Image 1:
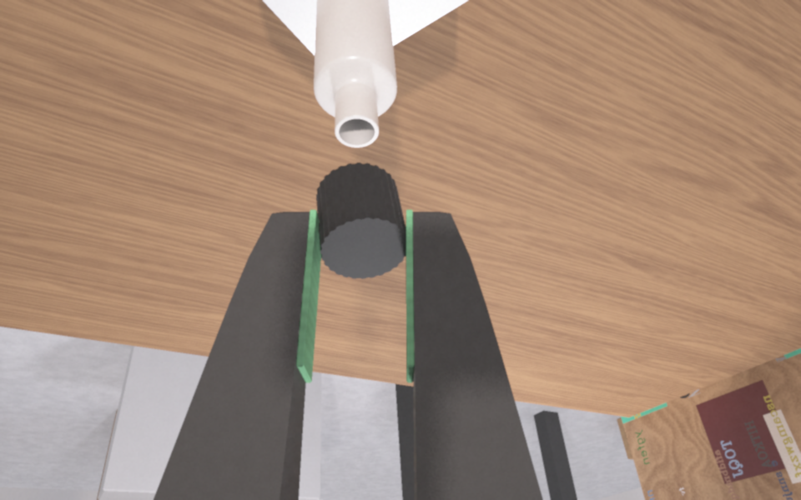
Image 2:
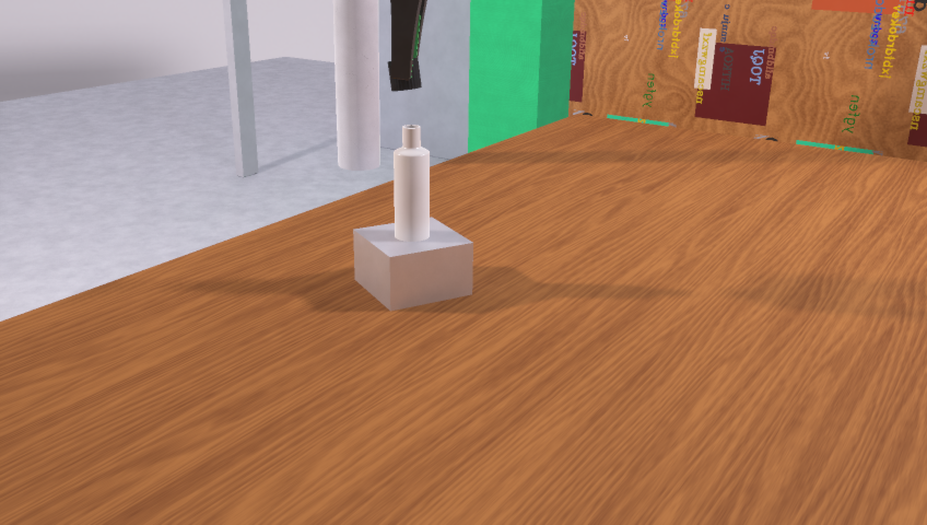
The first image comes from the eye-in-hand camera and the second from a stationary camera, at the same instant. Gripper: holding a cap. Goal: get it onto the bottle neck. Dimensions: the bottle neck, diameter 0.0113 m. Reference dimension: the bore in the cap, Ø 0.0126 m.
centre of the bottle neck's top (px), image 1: [356, 132]
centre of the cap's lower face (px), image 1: [357, 194]
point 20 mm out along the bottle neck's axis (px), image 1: [358, 192]
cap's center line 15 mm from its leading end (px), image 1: [364, 241]
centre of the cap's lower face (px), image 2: [406, 89]
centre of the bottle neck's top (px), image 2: [411, 126]
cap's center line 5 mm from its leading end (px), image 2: [405, 80]
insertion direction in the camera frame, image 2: [-0.01, 0.93, 0.36]
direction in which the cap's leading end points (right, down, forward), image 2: [0.12, 0.96, 0.27]
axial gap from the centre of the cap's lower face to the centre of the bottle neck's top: 23.1 mm
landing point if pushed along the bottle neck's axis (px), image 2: [406, 126]
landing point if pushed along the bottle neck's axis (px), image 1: [355, 124]
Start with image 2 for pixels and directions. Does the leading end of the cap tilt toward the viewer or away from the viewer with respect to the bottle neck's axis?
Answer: toward
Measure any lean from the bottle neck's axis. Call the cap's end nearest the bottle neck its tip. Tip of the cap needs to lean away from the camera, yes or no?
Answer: Yes
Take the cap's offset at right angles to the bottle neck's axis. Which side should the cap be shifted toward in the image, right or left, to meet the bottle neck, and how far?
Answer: Right, 2.8 mm
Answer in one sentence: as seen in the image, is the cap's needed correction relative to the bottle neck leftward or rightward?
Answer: Its needed correction is rightward.
